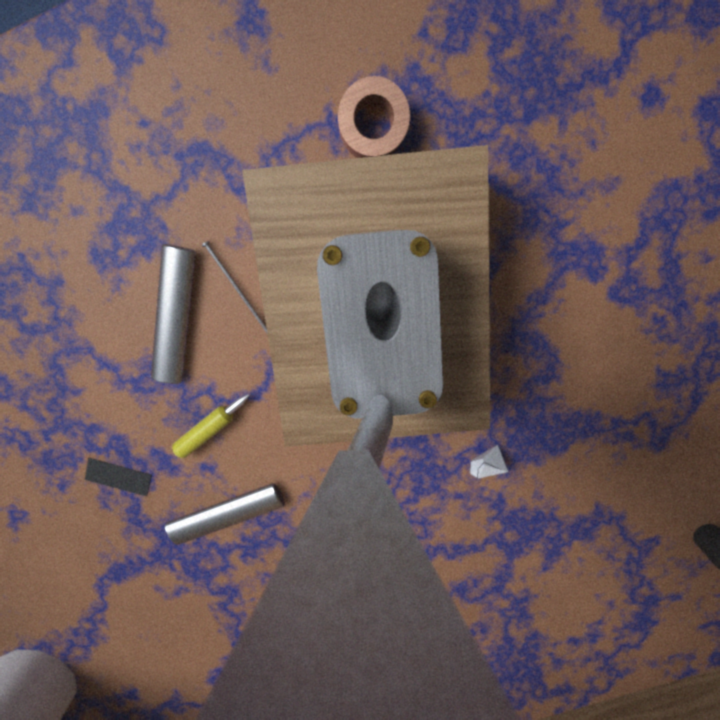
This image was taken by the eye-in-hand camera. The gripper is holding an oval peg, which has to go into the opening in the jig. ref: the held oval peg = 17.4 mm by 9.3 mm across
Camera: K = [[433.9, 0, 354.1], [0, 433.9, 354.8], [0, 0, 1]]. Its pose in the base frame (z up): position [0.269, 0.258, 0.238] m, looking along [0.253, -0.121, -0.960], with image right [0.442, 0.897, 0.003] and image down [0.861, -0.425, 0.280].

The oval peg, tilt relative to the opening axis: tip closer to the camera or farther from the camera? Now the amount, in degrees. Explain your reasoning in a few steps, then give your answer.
Tip at [380, 417]
20 mm back along its center line: [370, 442]
If it were straight, that would be at [384, 444]
The difference has a component of 3.3 px closer to the camera
At about 2.92 px/mm, that's 3.3 / 2.92 = 1.1 mm
Its rear end leans asin(1.1 / 20) = 3° that way, so its tip points farther from the camera
=> farther, 3°
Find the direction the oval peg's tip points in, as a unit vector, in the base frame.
[0.11, 0.18, -0.98]
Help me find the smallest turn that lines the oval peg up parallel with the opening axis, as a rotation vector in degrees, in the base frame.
[-11, 6, 0]
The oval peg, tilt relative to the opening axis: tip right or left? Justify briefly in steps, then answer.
Tip at [380, 417]
20 mm back along its center line: [370, 442]
If it were straight, that would be at [384, 444]
The difference has a component of 13.1 px left
At about 3.23 px/mm, that's 13.1 / 3.23 = 4.1 mm
Its rear end leans asin(4.1 / 20) = 12° that way, so its tip points right
=> right
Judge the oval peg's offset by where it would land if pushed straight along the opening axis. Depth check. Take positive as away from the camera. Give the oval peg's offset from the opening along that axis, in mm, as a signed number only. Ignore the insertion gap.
+36.5
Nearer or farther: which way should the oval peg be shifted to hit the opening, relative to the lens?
Nearer
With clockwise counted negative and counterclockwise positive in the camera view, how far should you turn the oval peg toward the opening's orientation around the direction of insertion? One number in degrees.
+5°
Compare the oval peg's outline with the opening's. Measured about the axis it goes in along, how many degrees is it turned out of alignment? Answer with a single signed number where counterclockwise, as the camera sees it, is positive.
-5 degrees
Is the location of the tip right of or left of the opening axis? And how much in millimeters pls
left, 8.2 mm
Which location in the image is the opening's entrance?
[383, 312]
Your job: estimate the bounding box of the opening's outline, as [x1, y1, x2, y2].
[365, 282, 400, 340]
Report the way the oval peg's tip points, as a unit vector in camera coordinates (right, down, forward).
[0.21, -0.26, 0.94]
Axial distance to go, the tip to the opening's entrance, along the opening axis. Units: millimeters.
Hard to tell from nearly end-on: about 0 to 5 mm. A look from the side would help.
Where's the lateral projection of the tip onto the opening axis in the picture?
[383, 312]
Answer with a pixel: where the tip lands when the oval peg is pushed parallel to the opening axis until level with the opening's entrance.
[380, 416]
